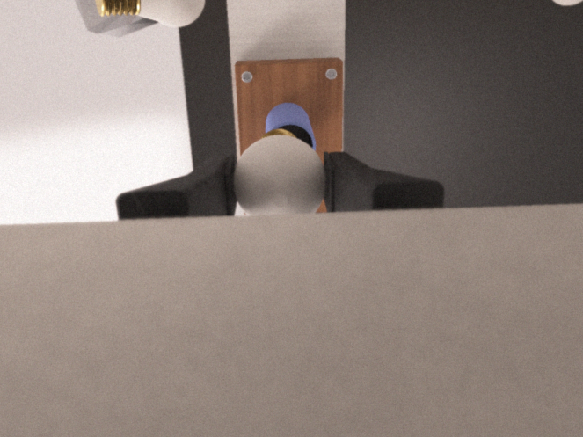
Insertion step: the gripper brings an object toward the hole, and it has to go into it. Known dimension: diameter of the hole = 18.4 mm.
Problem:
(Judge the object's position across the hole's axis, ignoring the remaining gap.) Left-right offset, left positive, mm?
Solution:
4.8 mm
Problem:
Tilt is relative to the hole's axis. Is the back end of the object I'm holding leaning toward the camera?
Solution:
Yes.
